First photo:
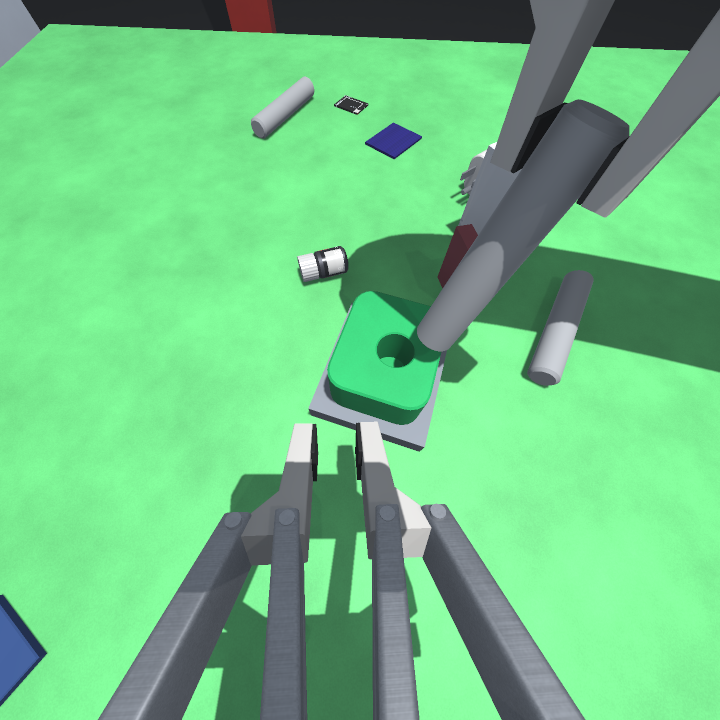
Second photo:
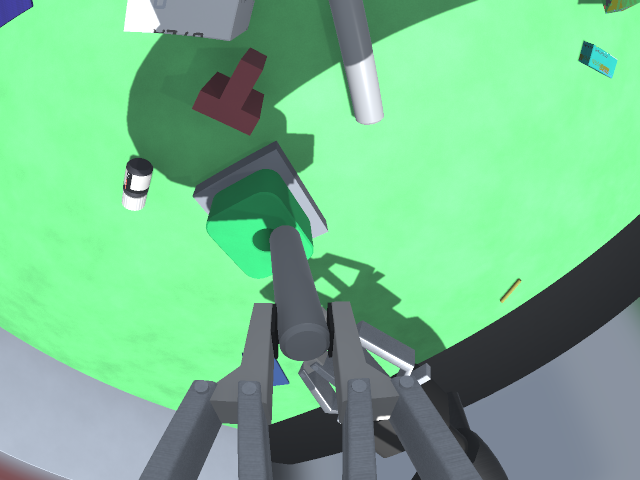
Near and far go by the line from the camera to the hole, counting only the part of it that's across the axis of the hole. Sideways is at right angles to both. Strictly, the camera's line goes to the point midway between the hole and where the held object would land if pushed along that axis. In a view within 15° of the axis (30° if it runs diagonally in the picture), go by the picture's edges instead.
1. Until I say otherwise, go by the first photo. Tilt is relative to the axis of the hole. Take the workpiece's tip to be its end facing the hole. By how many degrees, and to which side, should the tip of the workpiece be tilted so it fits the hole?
10° to the right
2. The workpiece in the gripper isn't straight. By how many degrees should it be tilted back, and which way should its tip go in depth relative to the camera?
14°, tip away from the camera
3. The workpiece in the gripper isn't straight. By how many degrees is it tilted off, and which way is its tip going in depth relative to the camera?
14°, tip toward the camera
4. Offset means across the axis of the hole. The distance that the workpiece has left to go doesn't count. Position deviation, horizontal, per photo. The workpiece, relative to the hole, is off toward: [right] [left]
Right
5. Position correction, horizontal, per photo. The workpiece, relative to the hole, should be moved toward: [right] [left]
Left
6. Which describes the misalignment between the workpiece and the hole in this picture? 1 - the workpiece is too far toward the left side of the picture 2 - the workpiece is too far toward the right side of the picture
2
